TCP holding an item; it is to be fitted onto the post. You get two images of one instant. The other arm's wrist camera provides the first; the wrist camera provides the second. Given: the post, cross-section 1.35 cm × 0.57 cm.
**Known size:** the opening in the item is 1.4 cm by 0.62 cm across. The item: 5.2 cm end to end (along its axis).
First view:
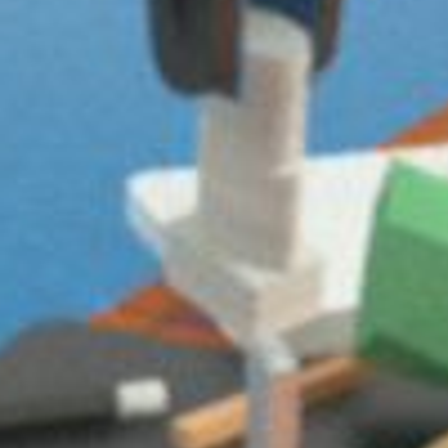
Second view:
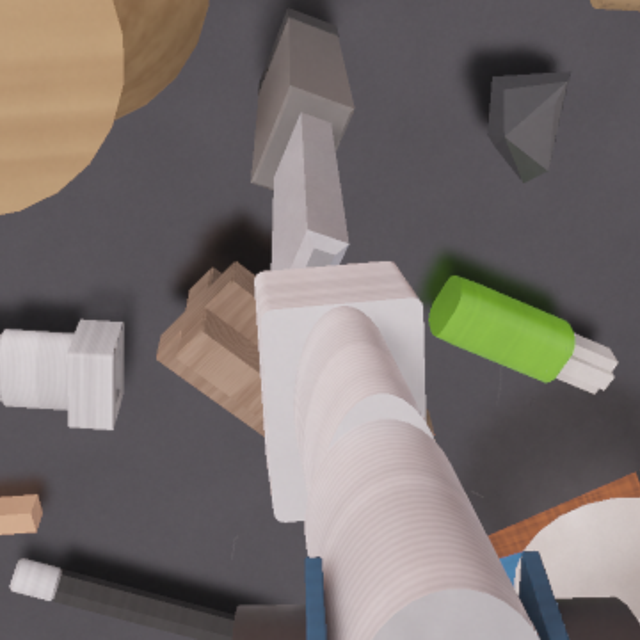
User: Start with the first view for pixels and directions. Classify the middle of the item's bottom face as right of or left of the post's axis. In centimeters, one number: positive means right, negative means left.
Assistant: -0.55

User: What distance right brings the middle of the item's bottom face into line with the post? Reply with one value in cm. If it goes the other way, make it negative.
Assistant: 0.55

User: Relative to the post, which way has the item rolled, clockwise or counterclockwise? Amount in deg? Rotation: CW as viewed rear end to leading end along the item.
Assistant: counterclockwise, 23.7°

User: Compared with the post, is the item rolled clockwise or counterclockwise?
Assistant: counterclockwise

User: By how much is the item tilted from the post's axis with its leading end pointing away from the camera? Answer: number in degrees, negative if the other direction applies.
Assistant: 11.6

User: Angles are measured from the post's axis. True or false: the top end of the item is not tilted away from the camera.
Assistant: True

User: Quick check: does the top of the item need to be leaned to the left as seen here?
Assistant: Yes.

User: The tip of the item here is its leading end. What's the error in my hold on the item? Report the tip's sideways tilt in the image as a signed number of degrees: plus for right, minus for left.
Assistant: -2.0°

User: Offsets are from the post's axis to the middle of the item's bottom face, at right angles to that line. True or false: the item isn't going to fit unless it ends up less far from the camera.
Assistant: True
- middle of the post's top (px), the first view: (272, 346)
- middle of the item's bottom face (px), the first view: (243, 296)
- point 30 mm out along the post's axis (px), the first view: (276, 189)
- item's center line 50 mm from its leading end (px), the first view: (257, 42)
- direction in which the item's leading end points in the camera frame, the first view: [-0.12, 0.80, 0.59]
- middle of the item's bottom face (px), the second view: (330, 362)
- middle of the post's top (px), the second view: (309, 285)
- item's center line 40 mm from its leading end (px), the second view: (407, 593)
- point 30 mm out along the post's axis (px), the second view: (317, 447)
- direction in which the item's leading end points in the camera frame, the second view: [-0.07, -0.20, 0.98]
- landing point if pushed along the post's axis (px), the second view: (327, 324)
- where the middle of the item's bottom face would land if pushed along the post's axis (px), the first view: (242, 338)

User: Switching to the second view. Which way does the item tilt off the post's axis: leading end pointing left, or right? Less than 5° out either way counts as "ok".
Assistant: left

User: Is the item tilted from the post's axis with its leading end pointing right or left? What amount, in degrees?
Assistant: left, 6.1°
